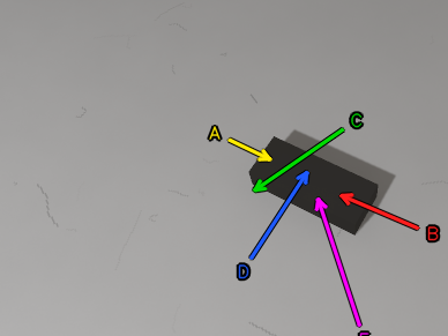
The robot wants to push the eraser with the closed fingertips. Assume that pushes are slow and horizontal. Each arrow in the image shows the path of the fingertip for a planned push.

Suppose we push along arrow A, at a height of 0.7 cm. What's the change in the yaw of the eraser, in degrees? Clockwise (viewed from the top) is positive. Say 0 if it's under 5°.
0
